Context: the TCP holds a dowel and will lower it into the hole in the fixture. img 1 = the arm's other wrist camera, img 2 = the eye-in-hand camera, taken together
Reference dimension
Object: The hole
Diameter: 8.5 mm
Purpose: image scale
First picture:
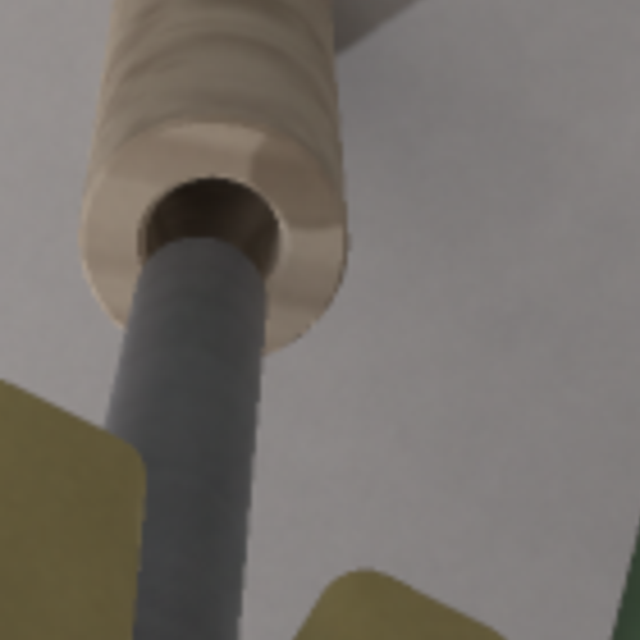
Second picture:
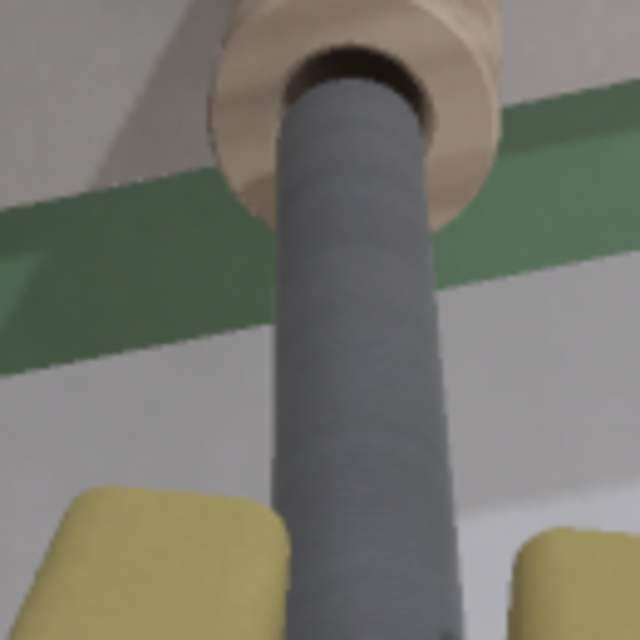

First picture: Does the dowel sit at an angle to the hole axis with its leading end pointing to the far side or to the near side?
Far side
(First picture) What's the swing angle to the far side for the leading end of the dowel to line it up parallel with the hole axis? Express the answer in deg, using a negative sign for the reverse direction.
-7
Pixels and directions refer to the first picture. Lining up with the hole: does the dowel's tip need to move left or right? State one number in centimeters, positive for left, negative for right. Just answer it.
-0.1
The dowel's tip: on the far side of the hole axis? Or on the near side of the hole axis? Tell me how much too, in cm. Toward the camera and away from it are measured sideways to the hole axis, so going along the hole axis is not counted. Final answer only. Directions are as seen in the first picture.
0.1 cm to the far side
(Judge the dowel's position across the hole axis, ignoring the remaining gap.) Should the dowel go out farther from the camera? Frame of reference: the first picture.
No
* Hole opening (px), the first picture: [213, 244]
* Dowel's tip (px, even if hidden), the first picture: [201, 297]
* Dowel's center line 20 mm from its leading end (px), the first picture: [177, 450]
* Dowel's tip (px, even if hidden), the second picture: [349, 136]
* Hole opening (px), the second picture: [352, 120]
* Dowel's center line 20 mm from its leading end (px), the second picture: [357, 360]
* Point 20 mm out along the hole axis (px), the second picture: [325, 298]
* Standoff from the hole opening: 0.5 cm
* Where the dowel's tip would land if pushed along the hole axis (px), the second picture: [354, 101]
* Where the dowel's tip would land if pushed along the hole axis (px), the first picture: [203, 259]
